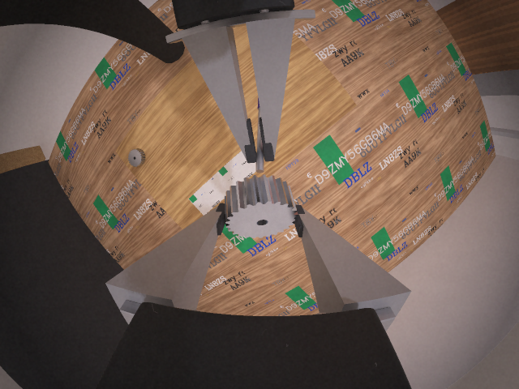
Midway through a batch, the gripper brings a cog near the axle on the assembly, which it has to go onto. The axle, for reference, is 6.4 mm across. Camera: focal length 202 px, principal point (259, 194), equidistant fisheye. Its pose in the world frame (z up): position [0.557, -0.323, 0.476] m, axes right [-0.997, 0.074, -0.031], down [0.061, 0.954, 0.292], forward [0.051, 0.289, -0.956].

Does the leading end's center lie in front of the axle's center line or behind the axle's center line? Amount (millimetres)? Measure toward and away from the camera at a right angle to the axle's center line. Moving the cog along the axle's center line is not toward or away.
In front, 5 mm

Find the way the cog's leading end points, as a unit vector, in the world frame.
[0.11, -0.59, -0.80]

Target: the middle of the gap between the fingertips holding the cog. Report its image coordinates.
(260, 209)

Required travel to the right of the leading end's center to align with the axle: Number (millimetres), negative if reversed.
1

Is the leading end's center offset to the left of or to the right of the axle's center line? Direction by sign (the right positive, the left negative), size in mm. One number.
-1

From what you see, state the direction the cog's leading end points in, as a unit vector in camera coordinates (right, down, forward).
[-0.13, -0.79, 0.60]

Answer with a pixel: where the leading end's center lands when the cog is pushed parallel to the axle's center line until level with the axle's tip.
(259, 168)

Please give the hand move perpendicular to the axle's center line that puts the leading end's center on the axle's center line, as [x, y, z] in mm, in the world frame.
[-0.1, 2.9, -4.3]

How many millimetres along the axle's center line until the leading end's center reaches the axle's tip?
23 mm

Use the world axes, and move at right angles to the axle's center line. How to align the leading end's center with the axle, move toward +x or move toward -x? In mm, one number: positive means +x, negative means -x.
0

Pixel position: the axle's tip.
(259, 171)

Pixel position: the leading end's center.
(258, 197)

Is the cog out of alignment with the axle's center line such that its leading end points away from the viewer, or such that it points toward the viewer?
Away

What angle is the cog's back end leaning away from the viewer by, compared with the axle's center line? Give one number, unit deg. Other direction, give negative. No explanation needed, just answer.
-21
